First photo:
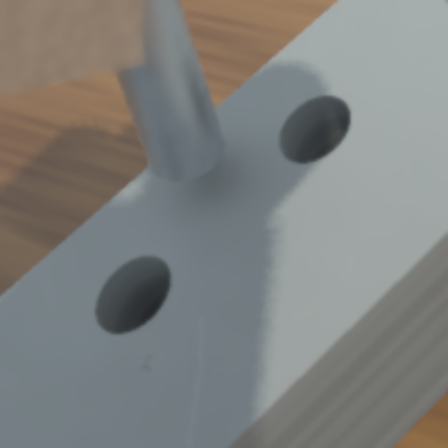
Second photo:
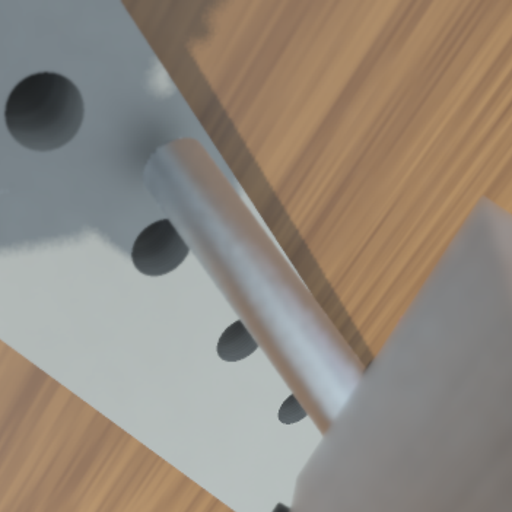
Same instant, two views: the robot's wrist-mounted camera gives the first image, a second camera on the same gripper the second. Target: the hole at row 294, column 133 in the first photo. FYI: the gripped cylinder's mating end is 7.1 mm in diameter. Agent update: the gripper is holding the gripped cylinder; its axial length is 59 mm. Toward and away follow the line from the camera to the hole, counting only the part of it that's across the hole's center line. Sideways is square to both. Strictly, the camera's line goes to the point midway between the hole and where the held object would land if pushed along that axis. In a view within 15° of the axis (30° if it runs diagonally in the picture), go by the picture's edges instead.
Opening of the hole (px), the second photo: x=45, y=112
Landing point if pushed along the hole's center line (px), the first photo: x=199, y=168
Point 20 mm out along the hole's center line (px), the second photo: x=149, y=238
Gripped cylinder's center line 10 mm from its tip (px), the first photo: x=163, y=82
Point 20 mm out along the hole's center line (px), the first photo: x=2, y=175
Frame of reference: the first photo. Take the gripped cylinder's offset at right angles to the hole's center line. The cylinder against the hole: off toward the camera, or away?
away
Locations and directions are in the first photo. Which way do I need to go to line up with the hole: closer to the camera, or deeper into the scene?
Closer to the camera.
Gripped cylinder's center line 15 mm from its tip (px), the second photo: x=251, y=273
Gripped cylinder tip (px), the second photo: x=169, y=160
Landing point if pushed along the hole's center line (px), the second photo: x=159, y=149
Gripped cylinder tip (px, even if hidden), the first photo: x=188, y=156
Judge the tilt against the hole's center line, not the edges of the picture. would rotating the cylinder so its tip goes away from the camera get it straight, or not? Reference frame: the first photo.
no
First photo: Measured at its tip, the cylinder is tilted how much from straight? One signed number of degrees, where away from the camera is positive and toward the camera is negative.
+6°
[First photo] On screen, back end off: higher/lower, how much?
Higher, 15°
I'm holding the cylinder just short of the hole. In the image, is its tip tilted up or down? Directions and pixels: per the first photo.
Down
